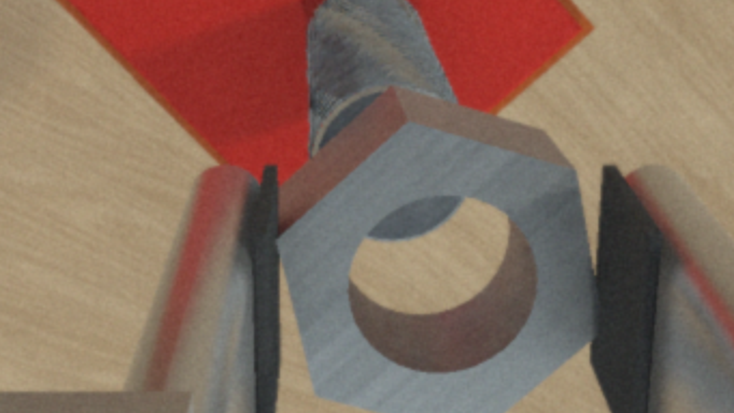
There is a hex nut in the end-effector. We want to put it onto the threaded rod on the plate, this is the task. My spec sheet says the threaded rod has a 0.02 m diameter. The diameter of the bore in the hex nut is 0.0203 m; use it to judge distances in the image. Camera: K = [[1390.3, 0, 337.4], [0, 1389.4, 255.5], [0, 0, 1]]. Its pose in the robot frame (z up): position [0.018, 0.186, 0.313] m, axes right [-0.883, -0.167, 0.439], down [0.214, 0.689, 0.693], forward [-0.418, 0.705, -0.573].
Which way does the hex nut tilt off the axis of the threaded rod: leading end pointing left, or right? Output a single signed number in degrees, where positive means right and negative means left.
-2
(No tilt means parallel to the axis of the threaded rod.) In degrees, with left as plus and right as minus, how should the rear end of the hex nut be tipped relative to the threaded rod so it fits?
+2°
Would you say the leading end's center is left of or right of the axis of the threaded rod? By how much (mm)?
1.6 mm right
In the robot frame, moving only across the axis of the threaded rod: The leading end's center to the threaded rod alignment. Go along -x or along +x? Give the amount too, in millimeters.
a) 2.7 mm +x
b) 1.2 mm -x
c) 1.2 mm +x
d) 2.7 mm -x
a
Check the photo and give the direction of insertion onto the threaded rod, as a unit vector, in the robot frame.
[-0.44, 0.43, -0.78]
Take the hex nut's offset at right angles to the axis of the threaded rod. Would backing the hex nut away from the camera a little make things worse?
Yes
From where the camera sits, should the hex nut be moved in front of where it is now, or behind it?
in front
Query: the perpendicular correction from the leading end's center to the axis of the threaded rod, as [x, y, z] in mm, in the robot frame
[2.7, -6.4, -5.1]
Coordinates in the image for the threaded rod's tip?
(393, 166)
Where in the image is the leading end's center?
(423, 234)
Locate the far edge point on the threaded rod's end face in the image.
(410, 237)
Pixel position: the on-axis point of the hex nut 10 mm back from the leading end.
(434, 263)
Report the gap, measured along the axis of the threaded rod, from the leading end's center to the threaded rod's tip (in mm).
1.8
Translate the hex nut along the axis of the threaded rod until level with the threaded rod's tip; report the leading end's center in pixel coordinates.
(422, 229)
